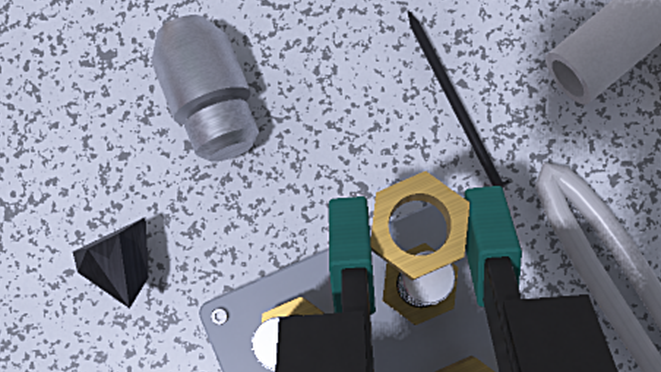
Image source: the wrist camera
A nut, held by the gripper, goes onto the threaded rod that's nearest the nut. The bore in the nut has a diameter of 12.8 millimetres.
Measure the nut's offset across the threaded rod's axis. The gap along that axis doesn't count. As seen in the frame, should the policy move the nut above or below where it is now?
Below
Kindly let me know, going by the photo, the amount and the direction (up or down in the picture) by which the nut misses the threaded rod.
Up, 10 mm
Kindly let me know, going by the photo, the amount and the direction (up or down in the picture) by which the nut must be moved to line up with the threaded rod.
Down, 10 mm
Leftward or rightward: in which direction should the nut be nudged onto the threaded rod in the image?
Rightward
